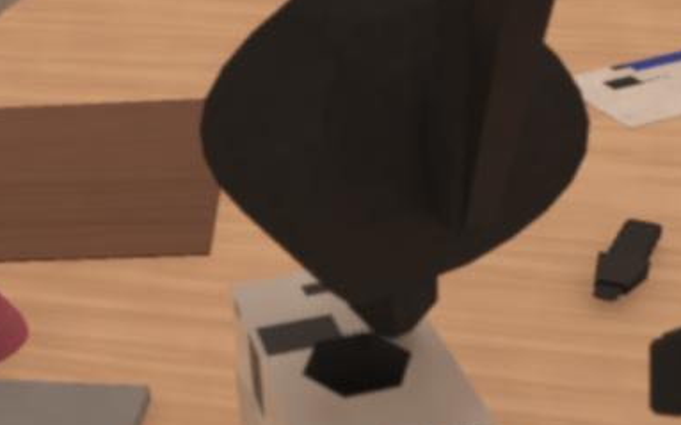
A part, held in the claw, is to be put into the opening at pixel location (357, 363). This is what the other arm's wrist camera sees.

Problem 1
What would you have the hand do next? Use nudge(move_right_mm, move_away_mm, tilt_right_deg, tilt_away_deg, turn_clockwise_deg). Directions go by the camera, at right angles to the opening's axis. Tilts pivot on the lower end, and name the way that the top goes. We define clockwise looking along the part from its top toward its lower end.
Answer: nudge(-5.5, -8.6, 3, 1, 13)
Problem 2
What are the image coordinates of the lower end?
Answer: (393, 327)
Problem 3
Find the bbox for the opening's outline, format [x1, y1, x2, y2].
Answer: [303, 332, 410, 397]
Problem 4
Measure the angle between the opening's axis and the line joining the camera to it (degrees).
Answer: 54°
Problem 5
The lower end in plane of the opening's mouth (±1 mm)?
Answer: Yes
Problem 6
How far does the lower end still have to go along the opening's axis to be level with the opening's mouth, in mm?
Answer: 1 mm
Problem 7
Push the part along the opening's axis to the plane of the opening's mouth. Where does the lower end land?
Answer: (392, 331)
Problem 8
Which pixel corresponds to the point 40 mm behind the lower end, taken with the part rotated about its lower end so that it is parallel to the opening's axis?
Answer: (398, 75)
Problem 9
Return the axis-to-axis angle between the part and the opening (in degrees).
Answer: 3°
